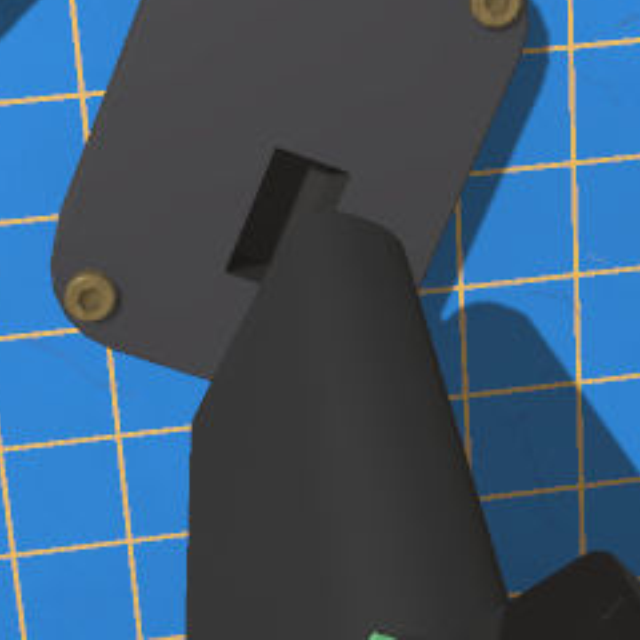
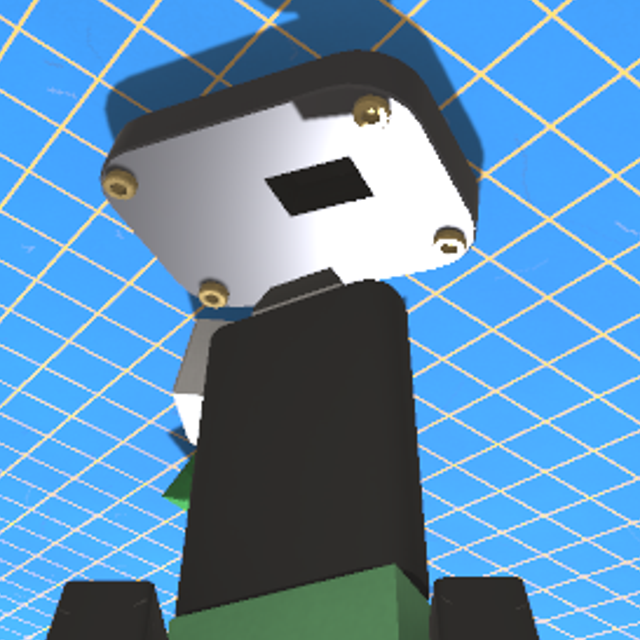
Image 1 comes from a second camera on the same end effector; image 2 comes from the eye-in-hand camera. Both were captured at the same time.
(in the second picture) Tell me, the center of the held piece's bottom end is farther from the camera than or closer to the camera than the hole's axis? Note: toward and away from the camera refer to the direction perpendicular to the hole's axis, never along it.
Farther

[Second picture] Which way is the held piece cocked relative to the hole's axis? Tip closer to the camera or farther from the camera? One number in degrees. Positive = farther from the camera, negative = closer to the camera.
6

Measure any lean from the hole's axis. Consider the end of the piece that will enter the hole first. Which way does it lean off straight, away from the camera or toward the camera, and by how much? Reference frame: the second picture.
Away from the camera, 6°

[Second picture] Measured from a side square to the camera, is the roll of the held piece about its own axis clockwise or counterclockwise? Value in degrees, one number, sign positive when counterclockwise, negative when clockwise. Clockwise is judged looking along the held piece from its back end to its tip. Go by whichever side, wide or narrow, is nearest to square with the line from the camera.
28

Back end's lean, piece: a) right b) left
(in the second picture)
a

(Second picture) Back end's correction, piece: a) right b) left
b

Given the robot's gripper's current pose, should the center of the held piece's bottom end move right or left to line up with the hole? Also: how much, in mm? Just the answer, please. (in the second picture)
Left, 2 mm
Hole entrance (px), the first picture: [287, 223]
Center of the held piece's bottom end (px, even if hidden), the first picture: [290, 299]
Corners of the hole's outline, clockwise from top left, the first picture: [275, 146], [351, 173], [299, 297], [224, 272]
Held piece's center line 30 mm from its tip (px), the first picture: [321, 587]
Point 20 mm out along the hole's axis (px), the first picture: [320, 311]
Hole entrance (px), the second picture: [318, 187]
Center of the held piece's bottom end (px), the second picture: [308, 288]
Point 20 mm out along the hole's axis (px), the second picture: [293, 291]
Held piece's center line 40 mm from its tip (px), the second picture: [300, 570]
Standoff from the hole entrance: 18 mm
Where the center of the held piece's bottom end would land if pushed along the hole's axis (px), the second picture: [329, 196]
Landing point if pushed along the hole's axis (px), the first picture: [265, 222]

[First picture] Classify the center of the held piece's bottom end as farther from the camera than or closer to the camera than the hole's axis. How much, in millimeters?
Closer, 1 mm

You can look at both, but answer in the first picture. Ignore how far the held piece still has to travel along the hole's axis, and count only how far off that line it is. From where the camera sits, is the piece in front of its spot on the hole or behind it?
in front
